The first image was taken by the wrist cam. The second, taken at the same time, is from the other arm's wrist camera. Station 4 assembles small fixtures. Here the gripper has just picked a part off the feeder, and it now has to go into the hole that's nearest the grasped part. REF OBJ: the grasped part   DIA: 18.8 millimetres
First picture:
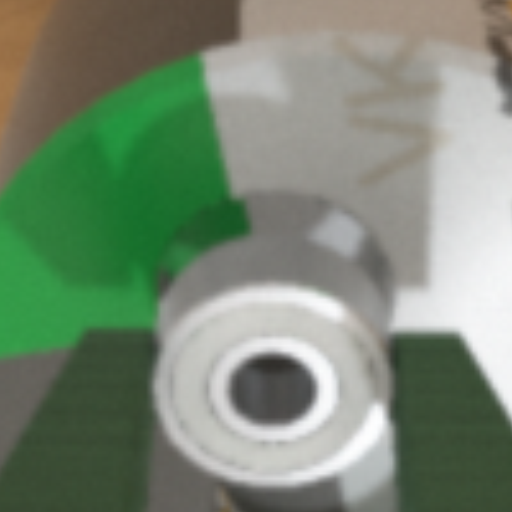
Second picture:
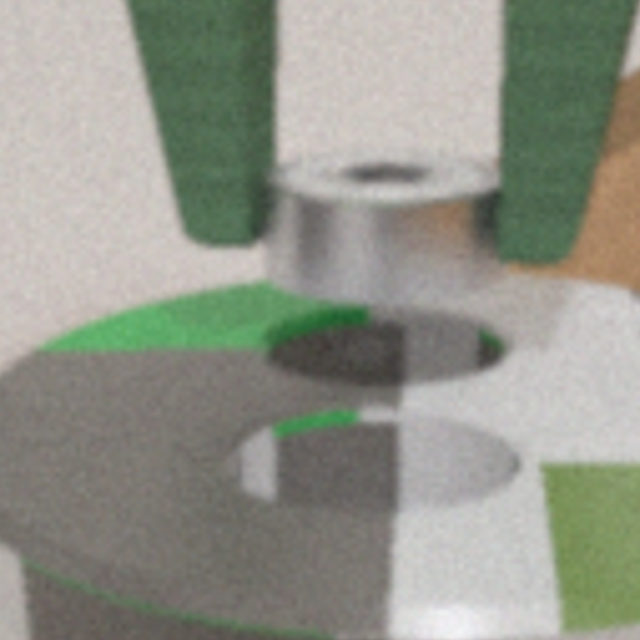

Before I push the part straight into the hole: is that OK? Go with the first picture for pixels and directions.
Yes. It's lined up and straight, so guide it straight in.
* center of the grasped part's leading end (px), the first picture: (273, 336)
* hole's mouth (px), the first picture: (273, 298)
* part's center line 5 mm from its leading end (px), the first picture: (273, 371)
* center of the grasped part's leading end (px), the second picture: (386, 269)
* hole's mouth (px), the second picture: (385, 342)
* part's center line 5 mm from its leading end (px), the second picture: (386, 206)
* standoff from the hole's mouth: 6.0 mm
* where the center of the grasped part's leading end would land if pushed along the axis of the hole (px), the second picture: (385, 342)
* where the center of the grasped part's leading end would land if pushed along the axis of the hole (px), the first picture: (273, 298)
